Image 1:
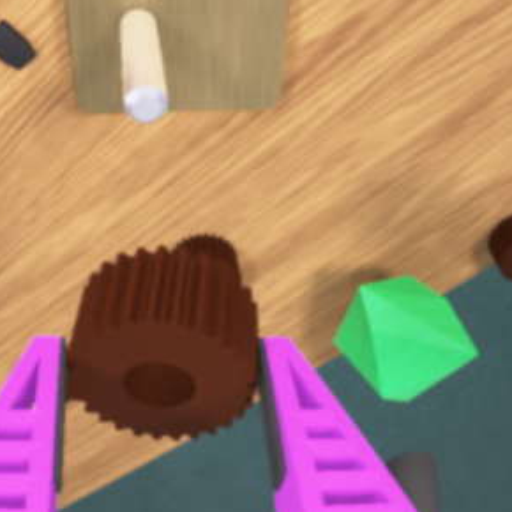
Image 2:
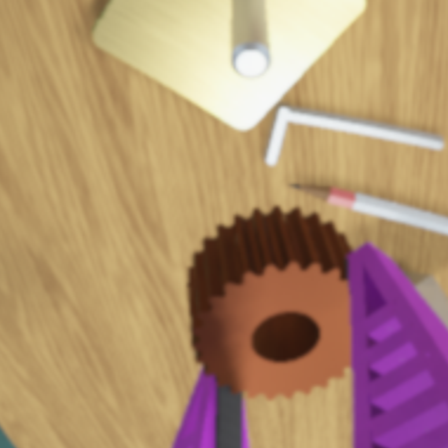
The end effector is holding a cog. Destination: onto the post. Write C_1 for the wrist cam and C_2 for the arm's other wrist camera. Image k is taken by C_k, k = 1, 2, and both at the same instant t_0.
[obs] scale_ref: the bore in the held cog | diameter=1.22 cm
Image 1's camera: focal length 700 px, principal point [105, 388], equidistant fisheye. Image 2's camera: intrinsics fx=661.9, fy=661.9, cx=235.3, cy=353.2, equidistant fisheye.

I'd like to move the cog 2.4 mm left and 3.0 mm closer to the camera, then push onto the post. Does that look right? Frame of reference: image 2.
Not yet. Tilt the cog's back end 6° left and 7° farther from the camera, pivoting on its leading end. Then make that move, and push it straight on.
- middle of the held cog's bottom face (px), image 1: [169, 313]
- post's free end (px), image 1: [146, 108]
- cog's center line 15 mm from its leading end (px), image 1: [160, 377]
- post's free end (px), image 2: [251, 63]
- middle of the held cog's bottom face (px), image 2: [271, 276]
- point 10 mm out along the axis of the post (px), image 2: [251, 80]
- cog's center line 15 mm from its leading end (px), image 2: [284, 330]
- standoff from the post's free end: 81.0 mm
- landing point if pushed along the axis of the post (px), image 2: [260, 72]
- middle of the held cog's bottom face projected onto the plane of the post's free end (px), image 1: [149, 96]
